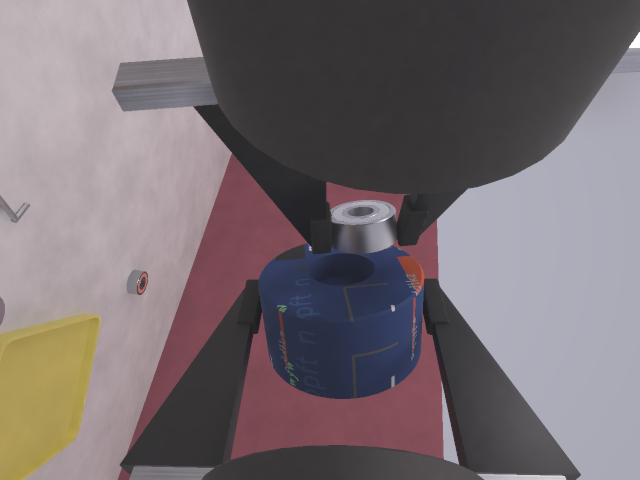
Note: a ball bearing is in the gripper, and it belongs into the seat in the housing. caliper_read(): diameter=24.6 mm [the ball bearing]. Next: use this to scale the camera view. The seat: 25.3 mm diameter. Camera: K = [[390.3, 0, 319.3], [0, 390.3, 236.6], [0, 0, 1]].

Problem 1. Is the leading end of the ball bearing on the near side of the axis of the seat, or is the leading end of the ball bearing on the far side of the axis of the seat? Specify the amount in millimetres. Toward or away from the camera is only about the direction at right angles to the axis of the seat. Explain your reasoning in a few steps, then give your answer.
Leading end at (363, 238), seat at (341, 268)
Gap along the axis ≈ 11.5 mm
Pushed straight in, it lands at (363, 266)
Its miss has a component of 1.4 px to the far side
Scale that way ≈ 1.26 px/mm
Offset = 1.4 / 1.26 = 1.1 mm
So: 1.1 mm to the far side
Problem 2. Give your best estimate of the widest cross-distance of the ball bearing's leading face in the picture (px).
67
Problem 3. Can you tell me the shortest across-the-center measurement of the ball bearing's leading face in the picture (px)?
28
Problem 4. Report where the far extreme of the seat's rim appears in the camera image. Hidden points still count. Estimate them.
(341, 253)
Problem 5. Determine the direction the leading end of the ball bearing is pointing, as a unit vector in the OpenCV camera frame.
[0.13, 0.91, 0.41]
